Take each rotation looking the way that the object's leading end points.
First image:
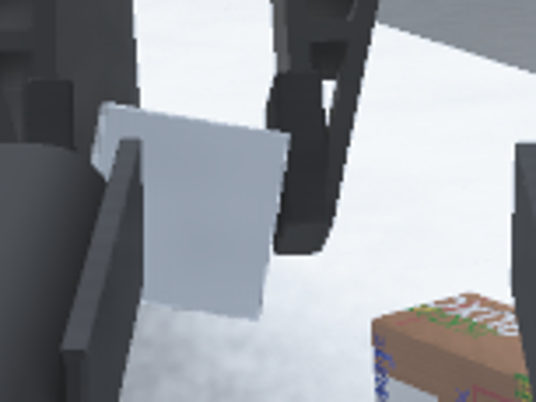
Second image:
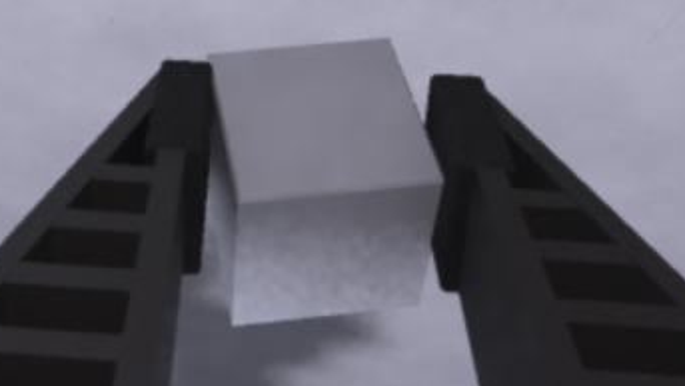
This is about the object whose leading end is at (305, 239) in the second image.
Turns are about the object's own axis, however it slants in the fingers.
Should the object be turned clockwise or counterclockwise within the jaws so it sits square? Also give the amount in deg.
clockwise, 12°

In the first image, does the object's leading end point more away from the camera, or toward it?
toward

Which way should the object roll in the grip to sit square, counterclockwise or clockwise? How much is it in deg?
clockwise, 12°
